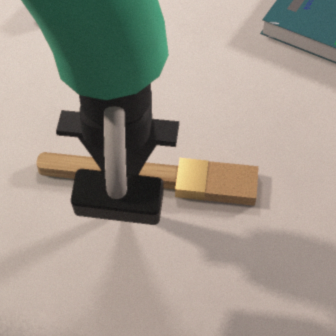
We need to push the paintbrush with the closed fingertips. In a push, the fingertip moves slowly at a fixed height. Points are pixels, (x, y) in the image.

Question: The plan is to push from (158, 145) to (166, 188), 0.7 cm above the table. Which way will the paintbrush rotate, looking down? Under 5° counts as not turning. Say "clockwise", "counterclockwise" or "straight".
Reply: straight
